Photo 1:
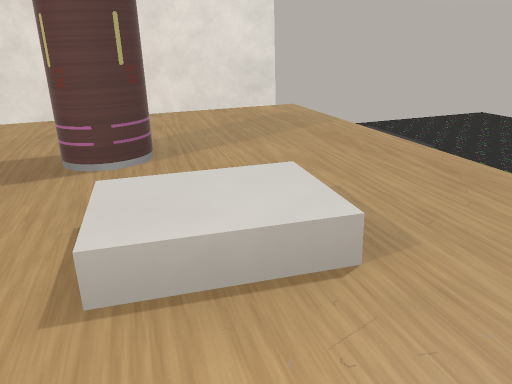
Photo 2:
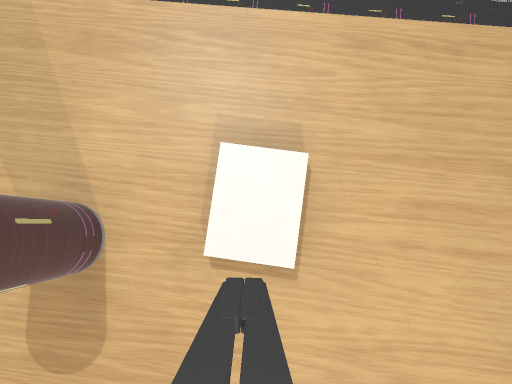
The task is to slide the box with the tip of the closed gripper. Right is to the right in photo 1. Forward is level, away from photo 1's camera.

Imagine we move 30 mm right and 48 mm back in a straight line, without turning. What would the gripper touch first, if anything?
Nothing
